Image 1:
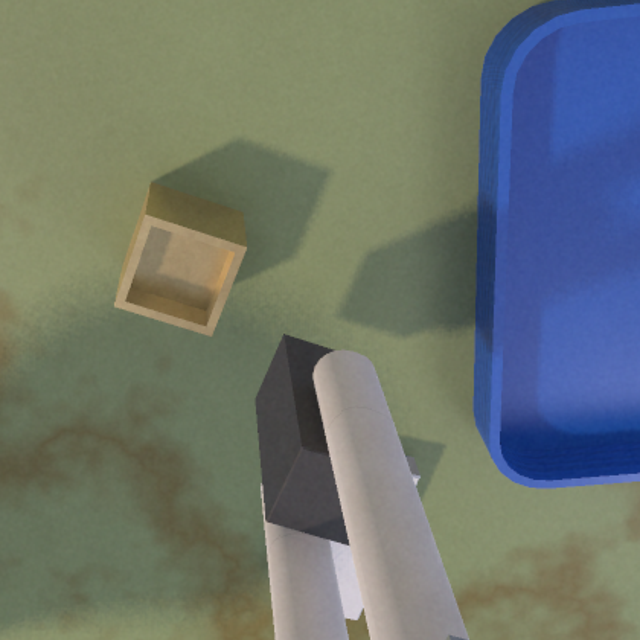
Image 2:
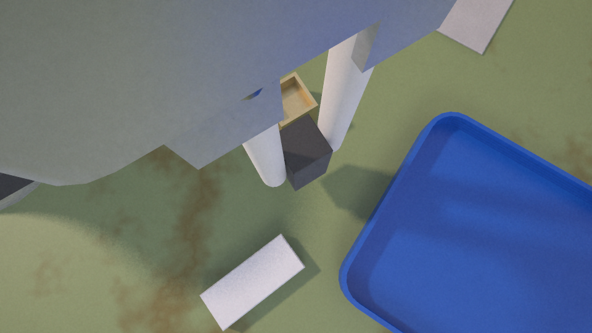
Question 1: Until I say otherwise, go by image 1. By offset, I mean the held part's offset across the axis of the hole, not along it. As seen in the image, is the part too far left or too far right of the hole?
Too far right

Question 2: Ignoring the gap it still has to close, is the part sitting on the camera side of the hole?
No
